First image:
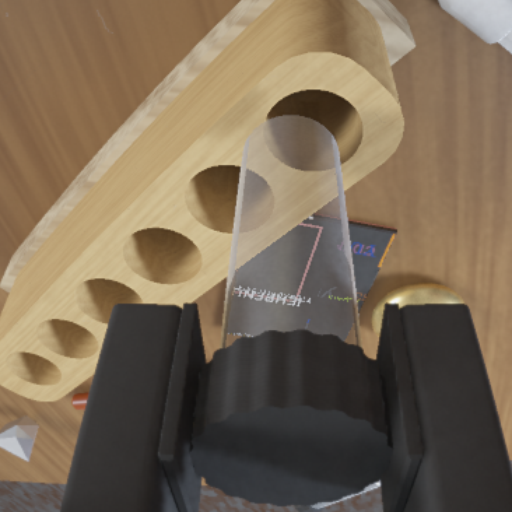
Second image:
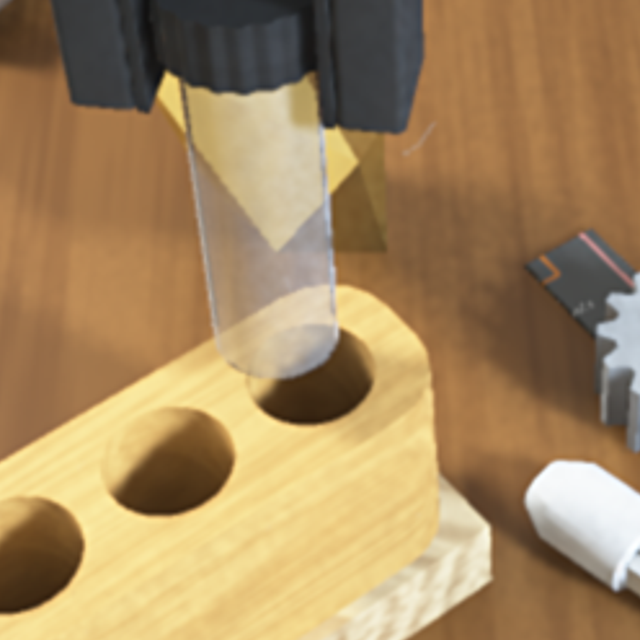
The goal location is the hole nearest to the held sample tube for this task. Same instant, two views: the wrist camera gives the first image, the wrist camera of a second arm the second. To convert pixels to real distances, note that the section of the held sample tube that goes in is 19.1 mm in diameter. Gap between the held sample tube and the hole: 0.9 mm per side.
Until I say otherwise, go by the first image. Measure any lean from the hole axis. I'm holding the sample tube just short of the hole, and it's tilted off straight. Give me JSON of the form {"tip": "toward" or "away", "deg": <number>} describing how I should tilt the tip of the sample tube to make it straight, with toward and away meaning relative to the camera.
{"tip": "toward", "deg": 5.0}

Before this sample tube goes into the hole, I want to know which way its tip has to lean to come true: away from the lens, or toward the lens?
Toward the lens

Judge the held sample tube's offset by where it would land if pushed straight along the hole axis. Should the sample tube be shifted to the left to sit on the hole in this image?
No

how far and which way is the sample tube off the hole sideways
4.5 mm left
